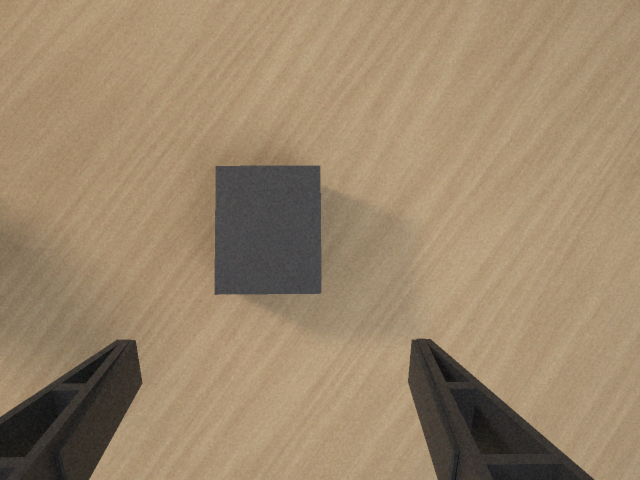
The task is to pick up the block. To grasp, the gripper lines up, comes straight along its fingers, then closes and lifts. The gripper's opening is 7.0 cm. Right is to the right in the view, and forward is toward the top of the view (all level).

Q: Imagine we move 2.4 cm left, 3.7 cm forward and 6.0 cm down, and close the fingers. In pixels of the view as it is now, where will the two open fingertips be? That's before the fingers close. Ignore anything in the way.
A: (140, 238) and (317, 239)

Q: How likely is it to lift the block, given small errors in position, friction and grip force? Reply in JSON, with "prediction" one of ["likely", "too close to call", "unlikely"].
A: {"prediction": "too close to call"}

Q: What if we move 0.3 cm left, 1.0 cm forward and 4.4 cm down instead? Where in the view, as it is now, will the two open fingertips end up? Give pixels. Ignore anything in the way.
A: (179, 311) and (375, 310)

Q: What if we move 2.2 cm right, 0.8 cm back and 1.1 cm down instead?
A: (232, 385) and (480, 384)

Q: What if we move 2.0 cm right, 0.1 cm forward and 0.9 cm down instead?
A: (223, 352) and (471, 352)

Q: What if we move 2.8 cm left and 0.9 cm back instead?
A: (27, 397) and (300, 396)

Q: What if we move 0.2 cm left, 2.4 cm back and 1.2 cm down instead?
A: (146, 440) and (395, 439)

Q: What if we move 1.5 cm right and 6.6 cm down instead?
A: (239, 331) and (412, 331)
